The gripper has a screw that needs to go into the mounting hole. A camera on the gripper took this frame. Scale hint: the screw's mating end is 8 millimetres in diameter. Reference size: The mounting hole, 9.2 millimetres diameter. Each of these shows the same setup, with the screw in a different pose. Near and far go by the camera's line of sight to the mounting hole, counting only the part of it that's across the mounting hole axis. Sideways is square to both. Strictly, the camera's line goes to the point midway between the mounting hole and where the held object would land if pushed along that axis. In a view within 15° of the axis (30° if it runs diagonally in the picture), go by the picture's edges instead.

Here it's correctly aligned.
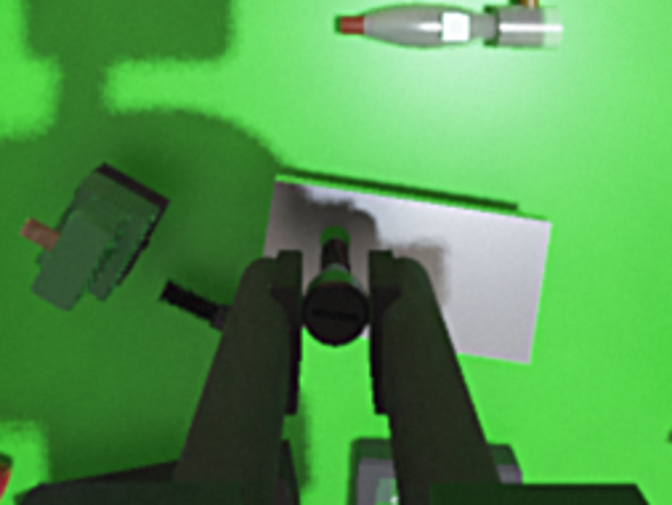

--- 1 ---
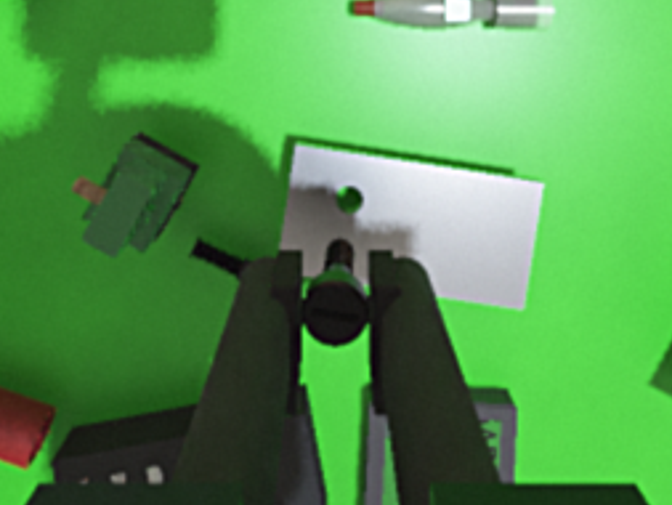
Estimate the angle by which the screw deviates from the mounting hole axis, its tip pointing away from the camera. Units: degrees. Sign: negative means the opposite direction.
0.4
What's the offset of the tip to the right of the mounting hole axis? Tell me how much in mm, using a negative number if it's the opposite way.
-4
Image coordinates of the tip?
[340, 251]
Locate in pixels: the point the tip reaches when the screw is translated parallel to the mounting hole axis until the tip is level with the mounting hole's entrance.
[339, 217]
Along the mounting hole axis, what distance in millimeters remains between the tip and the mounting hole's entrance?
Can't tell exactly from this far: roughly 24 to 46 mm. A closer look would settle it.

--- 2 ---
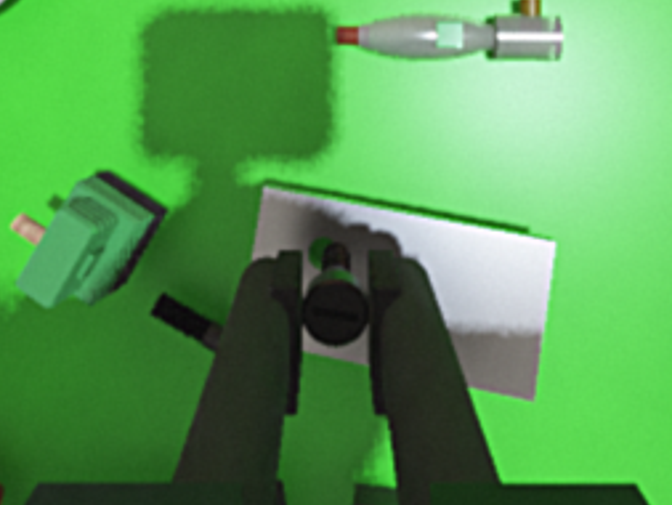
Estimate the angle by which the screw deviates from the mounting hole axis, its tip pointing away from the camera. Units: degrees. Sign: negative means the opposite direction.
-1.3
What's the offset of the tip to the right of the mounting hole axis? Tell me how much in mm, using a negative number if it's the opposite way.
3
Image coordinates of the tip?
[336, 255]
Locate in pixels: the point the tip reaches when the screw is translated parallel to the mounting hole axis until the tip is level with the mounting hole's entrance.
[336, 254]
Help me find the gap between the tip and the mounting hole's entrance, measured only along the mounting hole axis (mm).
1 mm

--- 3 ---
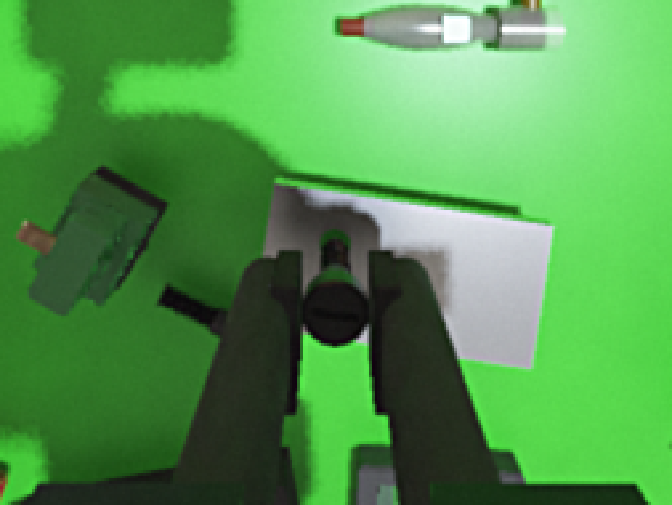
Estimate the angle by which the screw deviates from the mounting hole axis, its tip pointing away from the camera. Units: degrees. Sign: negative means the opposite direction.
0.0
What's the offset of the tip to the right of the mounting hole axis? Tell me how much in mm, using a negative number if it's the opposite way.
0
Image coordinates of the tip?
[334, 251]
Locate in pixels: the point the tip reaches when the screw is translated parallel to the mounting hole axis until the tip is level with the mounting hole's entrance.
[334, 244]
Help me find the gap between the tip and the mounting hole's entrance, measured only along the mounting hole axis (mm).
6 mm

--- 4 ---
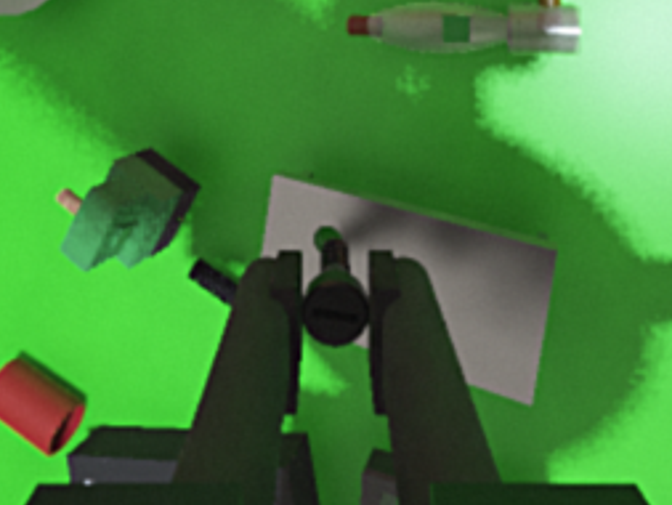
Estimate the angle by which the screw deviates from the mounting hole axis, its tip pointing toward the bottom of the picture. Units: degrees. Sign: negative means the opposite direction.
-0.3
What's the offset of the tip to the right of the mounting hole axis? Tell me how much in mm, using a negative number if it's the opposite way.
4
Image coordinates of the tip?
[334, 251]
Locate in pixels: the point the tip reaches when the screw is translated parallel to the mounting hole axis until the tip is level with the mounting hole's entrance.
[342, 243]
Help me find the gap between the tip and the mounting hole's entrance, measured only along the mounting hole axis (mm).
6 mm

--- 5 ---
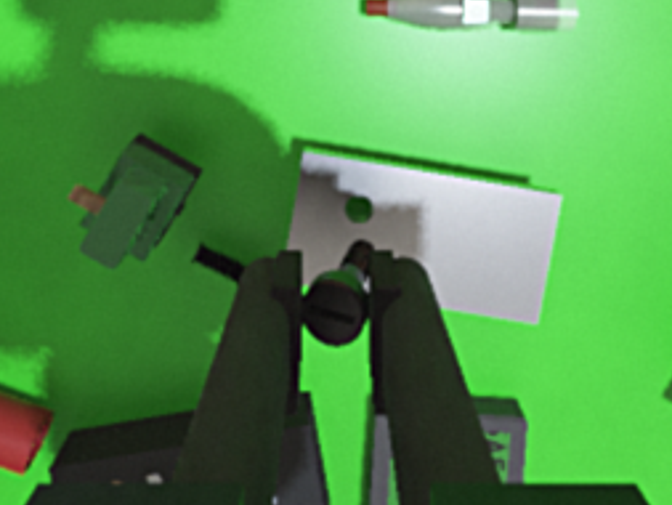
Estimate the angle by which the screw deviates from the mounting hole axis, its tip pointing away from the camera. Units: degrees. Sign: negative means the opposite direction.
4.1
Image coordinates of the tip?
[362, 252]
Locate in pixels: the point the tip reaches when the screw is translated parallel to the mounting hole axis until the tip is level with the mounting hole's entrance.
[359, 223]
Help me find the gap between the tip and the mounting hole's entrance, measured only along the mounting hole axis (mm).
22 mm

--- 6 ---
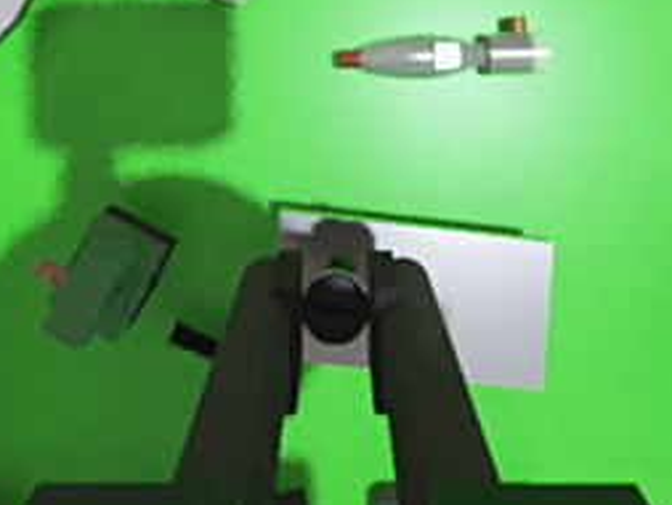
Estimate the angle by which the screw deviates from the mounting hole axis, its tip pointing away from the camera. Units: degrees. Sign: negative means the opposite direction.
6.1
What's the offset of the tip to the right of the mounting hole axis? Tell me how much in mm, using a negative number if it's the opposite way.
-1
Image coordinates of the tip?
[336, 274]
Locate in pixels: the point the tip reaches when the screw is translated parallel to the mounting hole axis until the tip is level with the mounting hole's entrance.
[336, 262]
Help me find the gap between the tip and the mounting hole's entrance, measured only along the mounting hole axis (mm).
11 mm

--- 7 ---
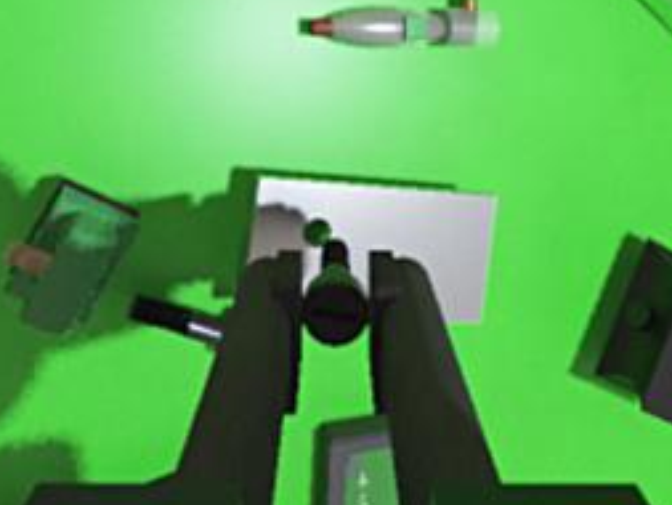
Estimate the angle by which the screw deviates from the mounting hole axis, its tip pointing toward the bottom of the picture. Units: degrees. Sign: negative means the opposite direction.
-0.9
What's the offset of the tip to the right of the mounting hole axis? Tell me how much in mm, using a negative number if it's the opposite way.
0
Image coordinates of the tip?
[334, 251]
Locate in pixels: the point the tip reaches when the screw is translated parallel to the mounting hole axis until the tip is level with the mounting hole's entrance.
[317, 231]
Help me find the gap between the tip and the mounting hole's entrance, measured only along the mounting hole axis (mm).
17 mm
